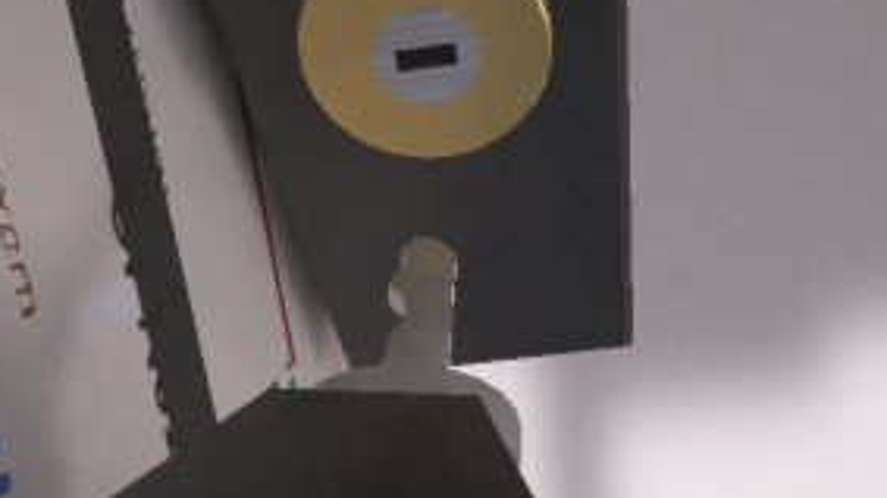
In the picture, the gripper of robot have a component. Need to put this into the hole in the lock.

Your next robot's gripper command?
Tilt the component's tail end 3° right and 16° away from the camera, pivoting on its leading end. Roll it 10° counterclockwise, as seen from its tail end. Shift the component 0.5 mm right and 3.6 mm toward the camera. Then slide it straight in.
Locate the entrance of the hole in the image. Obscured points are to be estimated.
(426, 57)
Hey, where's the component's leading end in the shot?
(425, 247)
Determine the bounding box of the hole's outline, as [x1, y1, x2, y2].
[393, 42, 458, 72]
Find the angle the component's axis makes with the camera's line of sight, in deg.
29
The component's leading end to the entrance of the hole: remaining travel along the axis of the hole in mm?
27.2 mm
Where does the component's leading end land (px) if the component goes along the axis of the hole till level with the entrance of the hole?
(422, 84)
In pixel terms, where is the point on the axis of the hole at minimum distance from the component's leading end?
(429, 222)
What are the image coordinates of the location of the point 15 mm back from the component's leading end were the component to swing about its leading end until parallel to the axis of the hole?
(426, 356)
